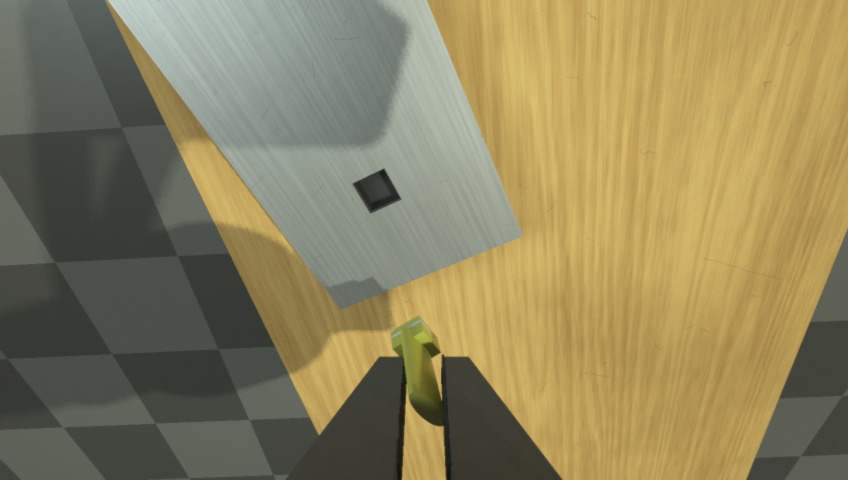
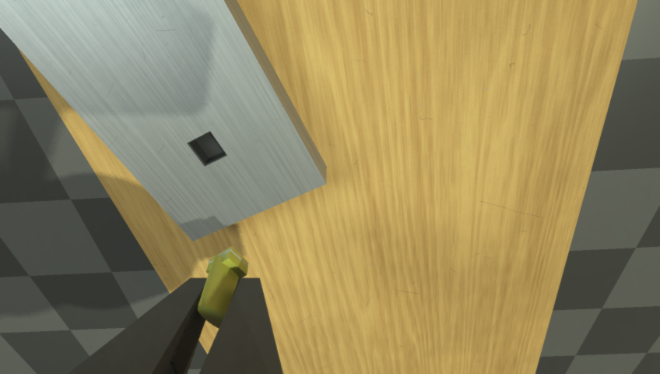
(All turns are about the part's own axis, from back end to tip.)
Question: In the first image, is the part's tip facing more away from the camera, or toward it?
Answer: Away
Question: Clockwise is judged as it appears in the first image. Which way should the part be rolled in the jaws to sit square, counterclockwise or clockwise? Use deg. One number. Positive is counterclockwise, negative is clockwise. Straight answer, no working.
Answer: -31
